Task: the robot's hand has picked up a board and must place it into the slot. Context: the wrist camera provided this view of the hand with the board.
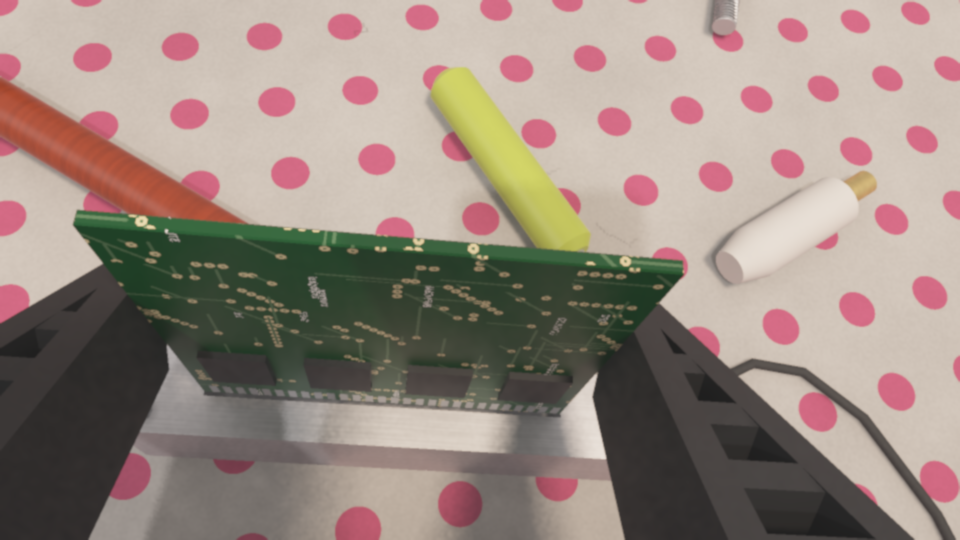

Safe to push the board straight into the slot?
Yes. It's lined up and straight, so slide it straight in.
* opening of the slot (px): (386, 399)
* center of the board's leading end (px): (386, 398)
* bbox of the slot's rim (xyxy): [203, 379, 560, 417]
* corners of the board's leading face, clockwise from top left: (211, 382), (554, 404), (554, 413), (210, 392)

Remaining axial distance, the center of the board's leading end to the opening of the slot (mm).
Hard to tell from nearly end-on: roughly 0 to 7 mm. A look from the side would settle it.
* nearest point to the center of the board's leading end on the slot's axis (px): (386, 396)
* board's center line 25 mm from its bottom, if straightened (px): (386, 349)
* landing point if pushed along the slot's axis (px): (386, 400)
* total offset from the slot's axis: 0 mm
